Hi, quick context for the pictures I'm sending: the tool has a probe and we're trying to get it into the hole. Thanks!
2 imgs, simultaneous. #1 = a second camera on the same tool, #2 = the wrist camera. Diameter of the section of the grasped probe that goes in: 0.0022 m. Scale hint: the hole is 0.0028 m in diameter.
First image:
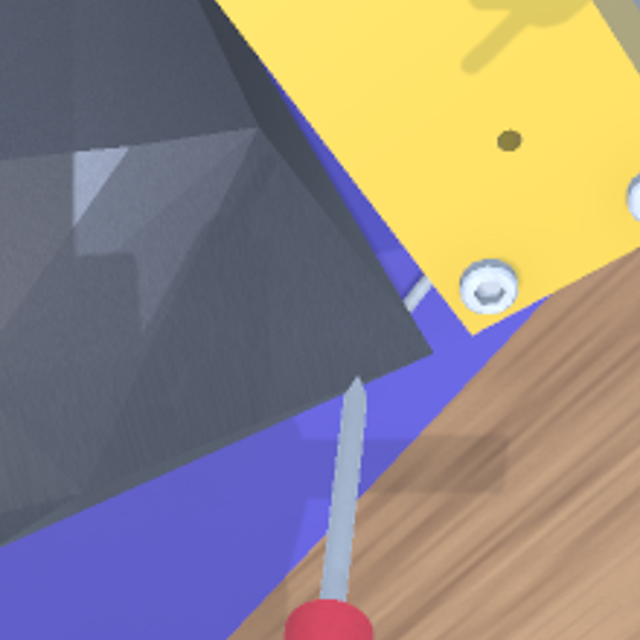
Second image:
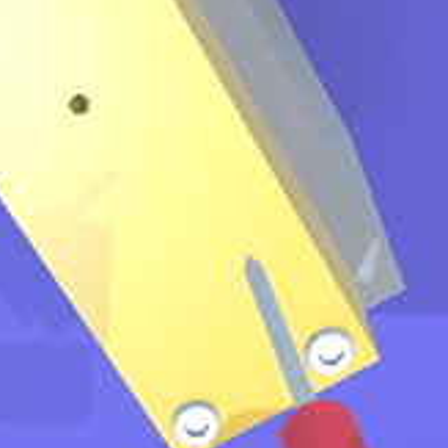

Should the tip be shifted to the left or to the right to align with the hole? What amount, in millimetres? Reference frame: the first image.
18 mm right

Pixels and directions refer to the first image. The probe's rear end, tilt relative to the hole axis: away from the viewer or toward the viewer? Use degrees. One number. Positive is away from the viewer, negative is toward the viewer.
-2

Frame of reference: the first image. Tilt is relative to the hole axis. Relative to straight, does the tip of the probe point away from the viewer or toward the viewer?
away

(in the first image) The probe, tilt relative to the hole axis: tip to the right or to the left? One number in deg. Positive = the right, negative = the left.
5

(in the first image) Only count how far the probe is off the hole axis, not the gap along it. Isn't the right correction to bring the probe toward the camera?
No

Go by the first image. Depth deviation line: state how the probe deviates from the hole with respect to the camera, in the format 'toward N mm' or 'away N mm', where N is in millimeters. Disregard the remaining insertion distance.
toward 2 mm
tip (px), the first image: [357, 378]
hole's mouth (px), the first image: [509, 140]
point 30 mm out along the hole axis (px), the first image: [533, 295]
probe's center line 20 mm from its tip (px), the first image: [343, 508]
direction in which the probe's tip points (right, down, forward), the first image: [0.09, -0.62, 0.78]
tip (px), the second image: [248, 255]
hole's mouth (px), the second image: [79, 104]
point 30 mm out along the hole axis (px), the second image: [84, 199]
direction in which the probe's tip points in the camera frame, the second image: [-0.10, -0.64, 0.76]
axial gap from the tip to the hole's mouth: 44 mm
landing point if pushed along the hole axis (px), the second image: [216, 109]
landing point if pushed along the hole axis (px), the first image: [346, 140]

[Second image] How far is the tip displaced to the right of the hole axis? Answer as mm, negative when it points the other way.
18

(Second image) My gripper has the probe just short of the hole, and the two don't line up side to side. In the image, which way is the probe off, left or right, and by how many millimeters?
Right, 18 mm
